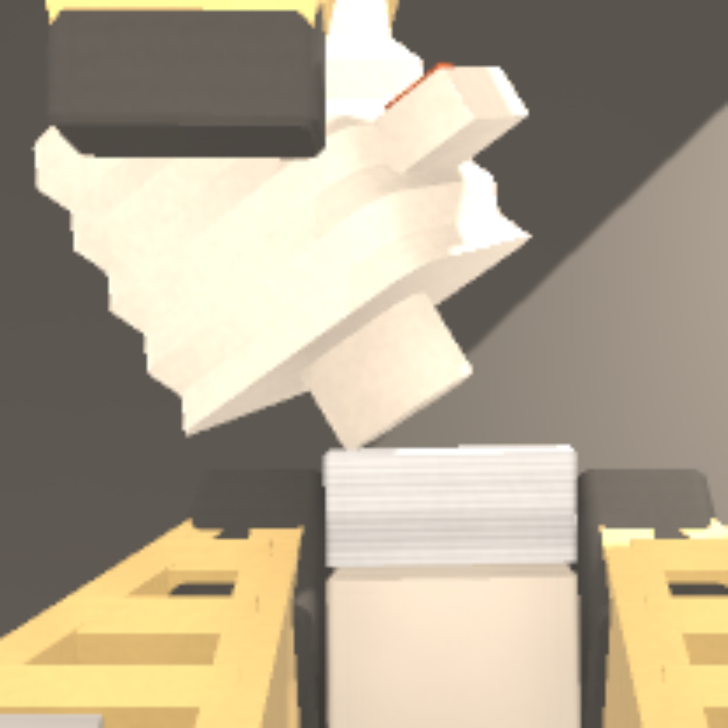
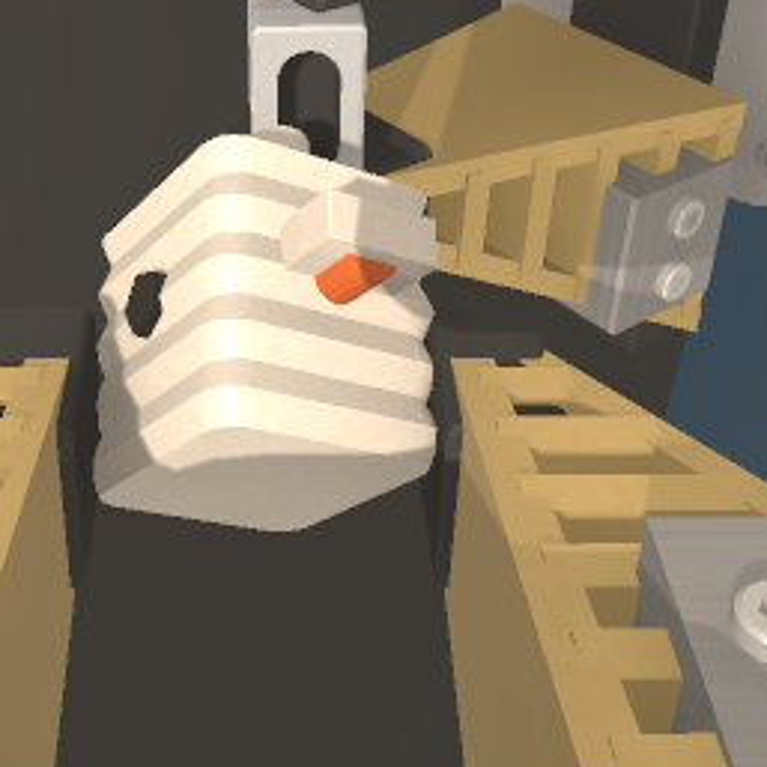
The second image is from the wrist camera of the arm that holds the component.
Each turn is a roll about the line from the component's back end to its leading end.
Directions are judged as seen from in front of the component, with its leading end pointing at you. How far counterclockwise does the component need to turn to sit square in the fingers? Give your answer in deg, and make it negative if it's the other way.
-31
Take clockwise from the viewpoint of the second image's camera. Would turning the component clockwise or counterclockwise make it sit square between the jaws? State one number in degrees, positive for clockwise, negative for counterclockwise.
-31
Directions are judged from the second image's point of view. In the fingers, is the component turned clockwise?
Yes
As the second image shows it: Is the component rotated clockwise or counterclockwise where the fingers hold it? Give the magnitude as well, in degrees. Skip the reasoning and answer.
31 degrees clockwise
